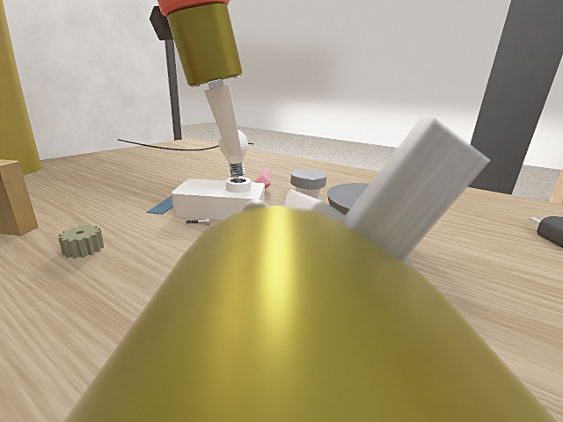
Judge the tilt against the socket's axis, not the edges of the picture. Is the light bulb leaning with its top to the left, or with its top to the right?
Top to the left
